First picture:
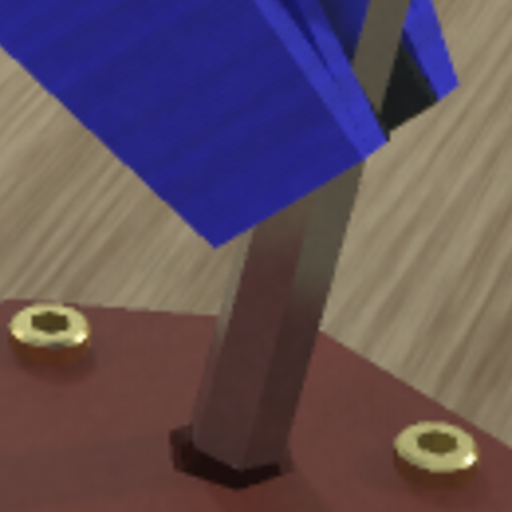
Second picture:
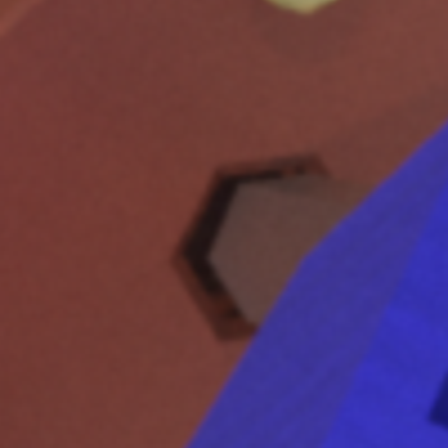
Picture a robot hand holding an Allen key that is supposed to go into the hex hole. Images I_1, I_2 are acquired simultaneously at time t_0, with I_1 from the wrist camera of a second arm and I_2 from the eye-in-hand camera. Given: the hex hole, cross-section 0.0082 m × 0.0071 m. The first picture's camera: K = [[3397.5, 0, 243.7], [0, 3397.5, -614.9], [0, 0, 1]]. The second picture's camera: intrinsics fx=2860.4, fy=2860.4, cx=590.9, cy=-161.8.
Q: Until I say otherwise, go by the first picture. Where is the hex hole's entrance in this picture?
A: [231, 451]
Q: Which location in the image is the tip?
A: [235, 443]
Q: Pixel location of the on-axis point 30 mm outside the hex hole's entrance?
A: [260, 75]
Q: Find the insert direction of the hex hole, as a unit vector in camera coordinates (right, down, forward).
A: [-0.07, 0.97, 0.25]
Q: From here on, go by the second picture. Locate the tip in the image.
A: [275, 246]
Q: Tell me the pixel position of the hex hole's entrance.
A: [268, 247]
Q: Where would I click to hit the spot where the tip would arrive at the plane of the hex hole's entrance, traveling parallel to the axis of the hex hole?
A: [269, 242]
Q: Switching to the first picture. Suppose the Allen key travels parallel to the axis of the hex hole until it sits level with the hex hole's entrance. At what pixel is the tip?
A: [234, 451]
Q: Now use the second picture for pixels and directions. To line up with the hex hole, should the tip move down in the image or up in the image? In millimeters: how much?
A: Down, 0.2 mm
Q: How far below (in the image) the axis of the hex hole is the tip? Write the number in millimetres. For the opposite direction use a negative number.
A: -0.2
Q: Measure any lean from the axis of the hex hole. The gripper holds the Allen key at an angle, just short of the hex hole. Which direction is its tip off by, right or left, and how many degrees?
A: Left, 4.8 degrees
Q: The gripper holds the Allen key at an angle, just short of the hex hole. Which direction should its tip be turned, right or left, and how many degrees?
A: Right, 4.8 degrees
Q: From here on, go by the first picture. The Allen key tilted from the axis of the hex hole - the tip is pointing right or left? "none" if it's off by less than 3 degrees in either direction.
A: Left
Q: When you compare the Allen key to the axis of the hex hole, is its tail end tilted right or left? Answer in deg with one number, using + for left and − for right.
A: -9.3
